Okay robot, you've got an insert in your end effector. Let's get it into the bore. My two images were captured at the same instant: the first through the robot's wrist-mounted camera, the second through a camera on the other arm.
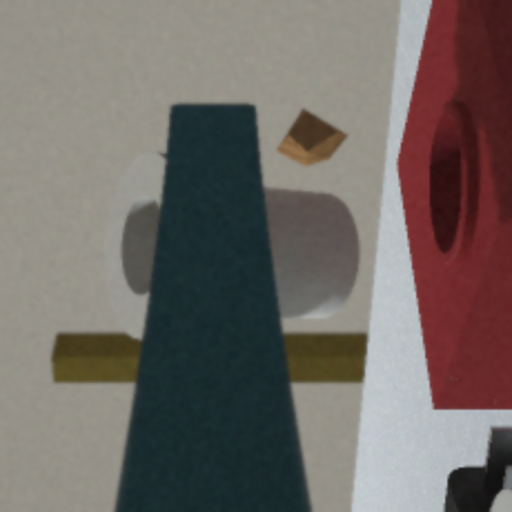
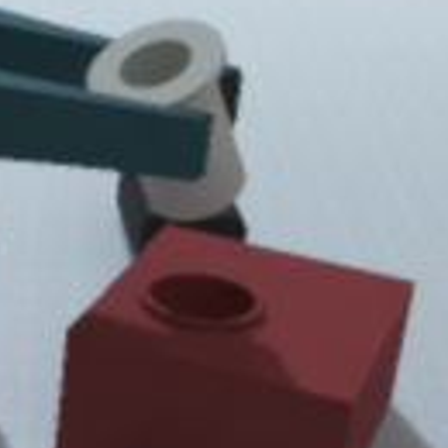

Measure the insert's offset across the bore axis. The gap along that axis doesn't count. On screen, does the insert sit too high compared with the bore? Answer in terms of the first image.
No
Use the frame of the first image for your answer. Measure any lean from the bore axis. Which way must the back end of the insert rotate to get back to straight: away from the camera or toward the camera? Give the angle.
Away from the camera, 30°
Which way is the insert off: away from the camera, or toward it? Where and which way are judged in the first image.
away
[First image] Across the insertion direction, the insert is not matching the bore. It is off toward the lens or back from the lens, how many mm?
Back from the lens, 3.9 mm.
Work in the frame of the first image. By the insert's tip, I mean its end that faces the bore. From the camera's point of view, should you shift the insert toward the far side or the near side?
The near side
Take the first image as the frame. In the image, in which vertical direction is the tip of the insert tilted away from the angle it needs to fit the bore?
Down
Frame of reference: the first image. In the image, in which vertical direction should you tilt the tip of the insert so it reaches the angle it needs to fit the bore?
Up
